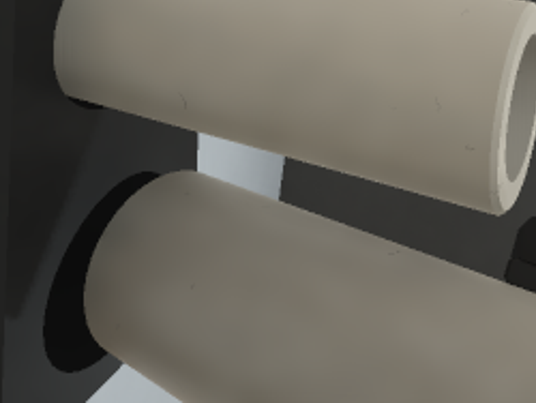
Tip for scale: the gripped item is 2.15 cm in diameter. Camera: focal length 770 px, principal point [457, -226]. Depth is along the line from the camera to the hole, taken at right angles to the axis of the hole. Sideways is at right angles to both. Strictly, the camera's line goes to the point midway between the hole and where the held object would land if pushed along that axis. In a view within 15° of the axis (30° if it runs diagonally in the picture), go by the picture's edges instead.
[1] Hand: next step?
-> Tilt the gripped item's tail end 4° toward the top of the picture and 21° further from the camera, pivoting on its tip. Move the gripped item 2.4 mm toward the bottom of the picture. Then guide it straight in.
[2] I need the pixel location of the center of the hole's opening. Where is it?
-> [115, 266]
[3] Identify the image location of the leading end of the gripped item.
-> [164, 259]
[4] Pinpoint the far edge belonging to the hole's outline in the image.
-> [157, 280]
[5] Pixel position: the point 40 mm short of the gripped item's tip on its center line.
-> [386, 371]
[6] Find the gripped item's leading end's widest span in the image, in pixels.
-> 202 px
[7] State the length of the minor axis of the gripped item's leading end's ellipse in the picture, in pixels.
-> 126 px
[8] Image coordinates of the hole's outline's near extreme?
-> [66, 250]
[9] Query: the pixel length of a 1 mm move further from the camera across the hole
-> 4.1
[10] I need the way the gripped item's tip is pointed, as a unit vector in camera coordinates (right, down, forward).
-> [-0.79, 0.10, 0.60]
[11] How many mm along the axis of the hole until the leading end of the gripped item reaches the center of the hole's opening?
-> 6.1 mm
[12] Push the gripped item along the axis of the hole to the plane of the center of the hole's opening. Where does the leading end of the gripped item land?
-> [127, 246]
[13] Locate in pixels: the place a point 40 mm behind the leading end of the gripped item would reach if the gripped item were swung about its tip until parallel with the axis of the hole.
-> [447, 358]
